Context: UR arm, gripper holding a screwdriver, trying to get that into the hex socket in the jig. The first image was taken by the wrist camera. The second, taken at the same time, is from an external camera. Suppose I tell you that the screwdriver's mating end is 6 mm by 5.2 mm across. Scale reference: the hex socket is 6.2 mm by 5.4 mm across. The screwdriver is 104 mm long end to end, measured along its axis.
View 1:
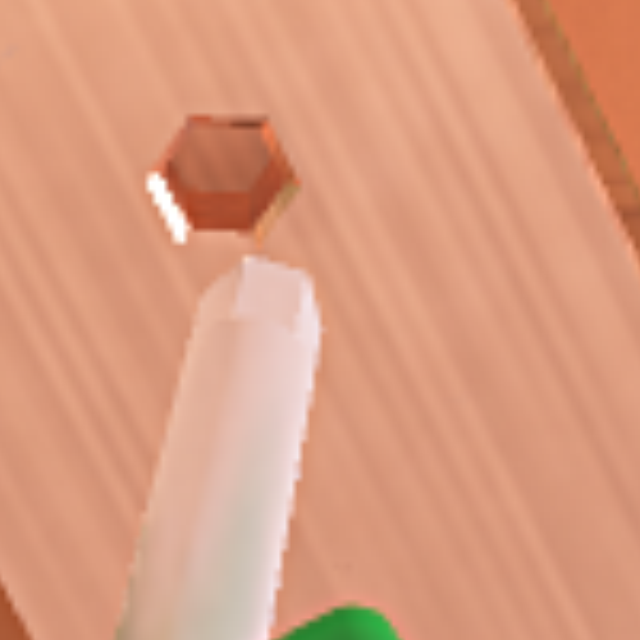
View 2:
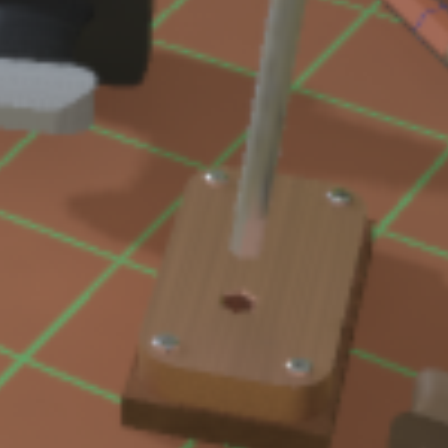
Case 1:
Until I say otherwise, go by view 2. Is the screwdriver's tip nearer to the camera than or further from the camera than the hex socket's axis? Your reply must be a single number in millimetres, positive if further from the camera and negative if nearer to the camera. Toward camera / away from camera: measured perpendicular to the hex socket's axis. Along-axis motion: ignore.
4

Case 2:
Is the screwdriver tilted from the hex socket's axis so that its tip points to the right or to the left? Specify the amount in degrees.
4 degrees left

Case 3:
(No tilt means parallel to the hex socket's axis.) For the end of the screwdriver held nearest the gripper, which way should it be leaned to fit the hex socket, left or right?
left

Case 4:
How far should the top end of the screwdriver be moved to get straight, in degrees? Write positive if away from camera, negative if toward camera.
+4°

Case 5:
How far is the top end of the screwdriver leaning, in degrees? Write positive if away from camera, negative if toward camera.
-4°

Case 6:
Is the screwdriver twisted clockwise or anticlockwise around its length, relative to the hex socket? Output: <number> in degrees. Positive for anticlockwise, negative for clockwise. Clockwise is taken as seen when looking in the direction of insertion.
-12

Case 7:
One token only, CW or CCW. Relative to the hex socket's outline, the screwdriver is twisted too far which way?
CW
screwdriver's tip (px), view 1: (261, 311)
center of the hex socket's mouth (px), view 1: (223, 182)
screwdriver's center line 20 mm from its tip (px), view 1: (231, 449)
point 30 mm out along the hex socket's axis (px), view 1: (238, 389)
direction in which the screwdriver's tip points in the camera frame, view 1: [0.18, -0.38, 0.91]
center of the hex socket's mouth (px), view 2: (238, 301)
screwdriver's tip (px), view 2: (245, 250)
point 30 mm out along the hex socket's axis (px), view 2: (248, 173)
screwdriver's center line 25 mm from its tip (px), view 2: (262, 148)
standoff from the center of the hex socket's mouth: 9 mm
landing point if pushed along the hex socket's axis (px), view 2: (242, 289)
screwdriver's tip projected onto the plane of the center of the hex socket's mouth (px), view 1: (256, 249)
